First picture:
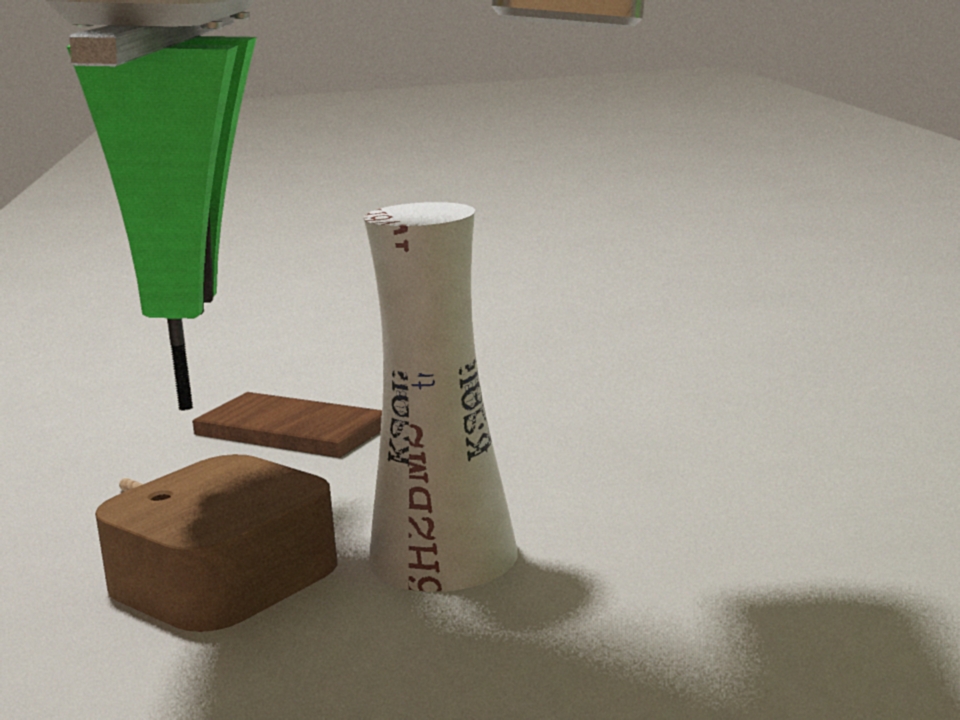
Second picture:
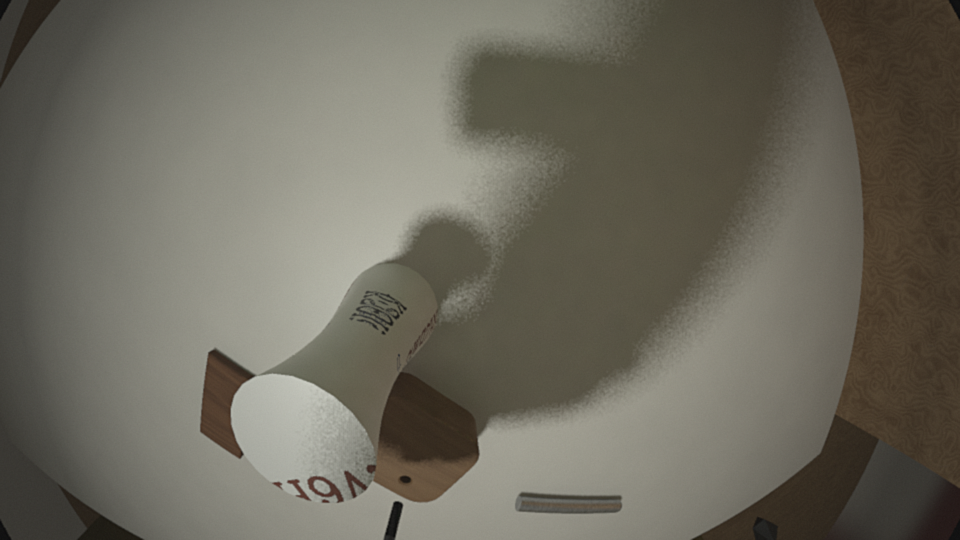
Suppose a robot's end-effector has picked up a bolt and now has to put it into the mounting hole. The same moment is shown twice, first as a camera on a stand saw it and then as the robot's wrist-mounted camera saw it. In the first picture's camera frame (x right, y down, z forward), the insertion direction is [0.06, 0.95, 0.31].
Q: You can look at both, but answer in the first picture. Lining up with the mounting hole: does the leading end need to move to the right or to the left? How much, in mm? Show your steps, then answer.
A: Leading end at (185, 408), mounting hole at (160, 495)
Gap along the axis ≈ 24.2 mm
Pushed straight in, it lands at (197, 495)
Its miss has a component of 36.6 px to the right
Scale that way ≈ 3.9 px/mm
Offset = 36.6 / 3.9 = 9.4 mm
Answer: 9.4 mm left

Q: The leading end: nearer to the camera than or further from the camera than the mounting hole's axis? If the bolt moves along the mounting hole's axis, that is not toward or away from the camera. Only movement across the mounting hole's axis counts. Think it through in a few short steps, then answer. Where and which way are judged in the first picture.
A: The first picture: leading end at (185, 408), mounting hole at (160, 495)
The second picture: leading end at (398, 504), mounting hole at (405, 480)
Let g be the gap along the axis, d the offset away from the first picture's camera, and s the offset to the right in the first picture
s ≈ 9.4 mm
In the first picture it looks 21.0 mm out along the axis: 0.93 g + 0.38 d - 0.01 s = 21.0
In the second picture it looks -1.2 mm across the axis (right is positive): -0.88 d - 0.48 s = -1.2
Solving: g = 24.2 mm, d = -3.8 mm
Answer: Nearer

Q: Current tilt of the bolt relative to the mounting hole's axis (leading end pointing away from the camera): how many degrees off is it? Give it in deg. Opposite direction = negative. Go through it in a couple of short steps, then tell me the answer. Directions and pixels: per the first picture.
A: Leading end at (185, 408)
20 mm back along its center line: (176, 333)
If it were straight, that would be at (176, 334)
The difference has a component of 1.5 px further from the camera
At about 1.07 px/mm, that's 1.5 / 1.07 = 1.4 mm
Its tail end leans asin(1.4 / 20) = 4° that way, so its leading end points nearer to the camera
Answer: -4
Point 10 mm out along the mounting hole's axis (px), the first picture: (155, 460)
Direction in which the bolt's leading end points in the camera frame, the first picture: [0.07, 0.97, 0.24]
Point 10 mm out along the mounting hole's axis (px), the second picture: (402, 495)
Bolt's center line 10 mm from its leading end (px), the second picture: (393, 523)
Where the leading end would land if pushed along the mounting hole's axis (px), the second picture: (405, 464)
